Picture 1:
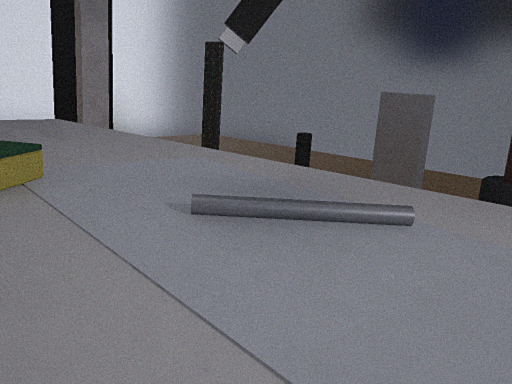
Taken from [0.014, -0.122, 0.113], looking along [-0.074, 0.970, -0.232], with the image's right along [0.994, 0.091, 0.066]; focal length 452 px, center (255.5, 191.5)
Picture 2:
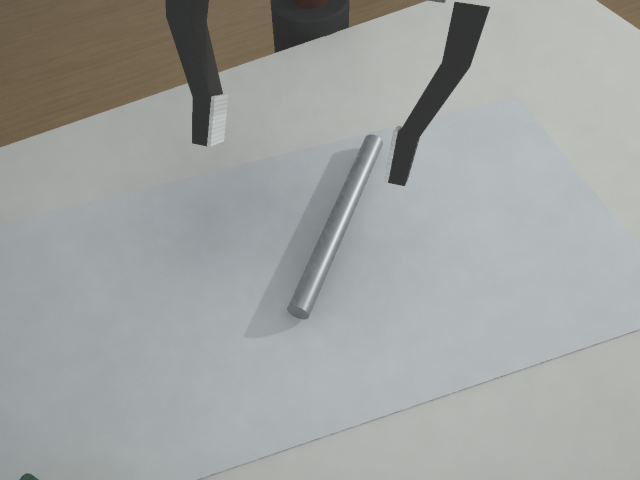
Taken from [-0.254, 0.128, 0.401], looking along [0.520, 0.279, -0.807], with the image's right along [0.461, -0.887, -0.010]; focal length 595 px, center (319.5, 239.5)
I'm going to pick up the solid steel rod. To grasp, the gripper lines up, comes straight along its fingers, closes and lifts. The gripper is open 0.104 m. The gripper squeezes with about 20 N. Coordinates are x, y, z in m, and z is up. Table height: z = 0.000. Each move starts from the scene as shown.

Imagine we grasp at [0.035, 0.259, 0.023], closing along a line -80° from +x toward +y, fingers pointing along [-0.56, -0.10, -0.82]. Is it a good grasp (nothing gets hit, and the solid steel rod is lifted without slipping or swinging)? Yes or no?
No

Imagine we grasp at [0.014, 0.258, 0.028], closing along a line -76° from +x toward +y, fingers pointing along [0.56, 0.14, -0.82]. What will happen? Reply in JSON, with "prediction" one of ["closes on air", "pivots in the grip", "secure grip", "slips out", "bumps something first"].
{"prediction": "closes on air"}
